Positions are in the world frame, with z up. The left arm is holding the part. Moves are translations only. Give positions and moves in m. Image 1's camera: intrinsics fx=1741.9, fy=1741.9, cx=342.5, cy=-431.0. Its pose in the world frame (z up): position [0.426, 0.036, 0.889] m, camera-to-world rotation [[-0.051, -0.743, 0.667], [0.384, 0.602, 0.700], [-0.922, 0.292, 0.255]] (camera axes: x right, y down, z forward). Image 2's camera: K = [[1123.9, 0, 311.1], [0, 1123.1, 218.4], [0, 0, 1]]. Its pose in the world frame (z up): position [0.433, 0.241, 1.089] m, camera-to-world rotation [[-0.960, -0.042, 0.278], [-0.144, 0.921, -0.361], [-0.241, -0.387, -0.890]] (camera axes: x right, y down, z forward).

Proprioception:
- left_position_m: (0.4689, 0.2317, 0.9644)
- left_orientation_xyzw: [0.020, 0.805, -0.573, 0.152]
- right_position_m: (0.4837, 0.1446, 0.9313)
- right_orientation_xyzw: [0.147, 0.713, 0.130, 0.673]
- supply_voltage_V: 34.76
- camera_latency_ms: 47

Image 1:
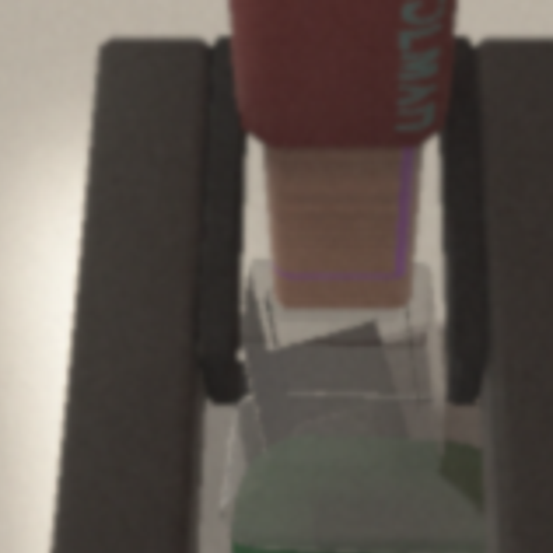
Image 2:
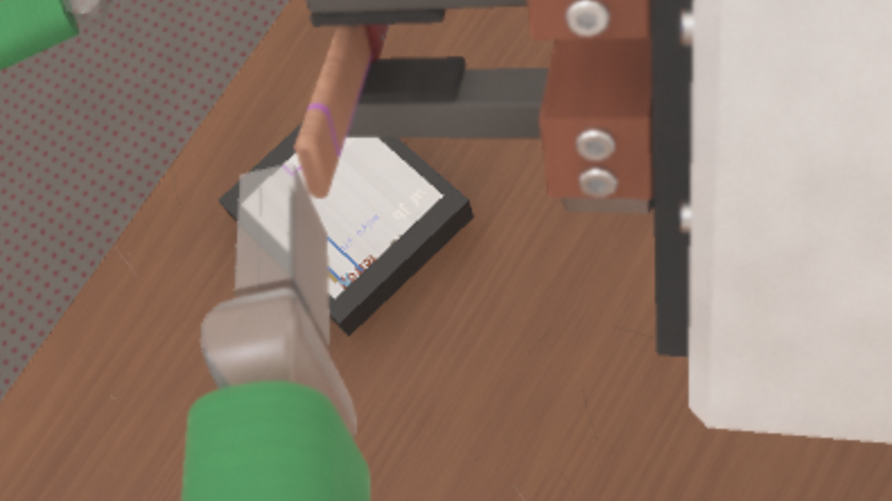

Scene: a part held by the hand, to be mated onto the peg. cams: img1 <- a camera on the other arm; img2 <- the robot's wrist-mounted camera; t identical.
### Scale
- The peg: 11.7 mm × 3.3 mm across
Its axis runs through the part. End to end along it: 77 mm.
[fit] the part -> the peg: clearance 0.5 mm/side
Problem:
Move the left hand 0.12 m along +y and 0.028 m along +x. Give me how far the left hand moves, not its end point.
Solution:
(0.0280, 0.1200, 0.0000)

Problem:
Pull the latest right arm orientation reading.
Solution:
[0.147, 0.713, 0.130, 0.673]

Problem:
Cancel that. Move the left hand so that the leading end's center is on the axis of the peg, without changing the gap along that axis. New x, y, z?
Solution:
(0.4669, 0.2319, 0.9639)
